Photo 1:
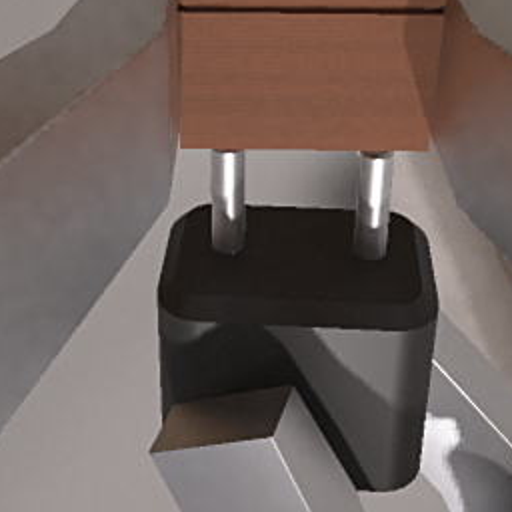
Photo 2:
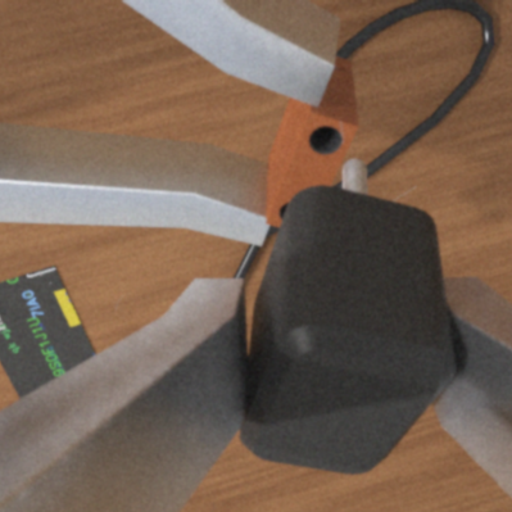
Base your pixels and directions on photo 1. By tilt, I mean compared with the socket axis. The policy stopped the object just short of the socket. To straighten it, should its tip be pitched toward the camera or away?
Its tip should be pitched toward the camera.

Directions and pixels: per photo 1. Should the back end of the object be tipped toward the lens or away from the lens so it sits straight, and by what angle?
Away from the lens, 2.9°

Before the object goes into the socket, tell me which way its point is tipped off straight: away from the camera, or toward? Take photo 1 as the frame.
Away

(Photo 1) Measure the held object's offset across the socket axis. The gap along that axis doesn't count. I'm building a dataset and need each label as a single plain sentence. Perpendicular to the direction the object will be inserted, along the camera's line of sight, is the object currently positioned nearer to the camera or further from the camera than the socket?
It is positioned further from the camera.
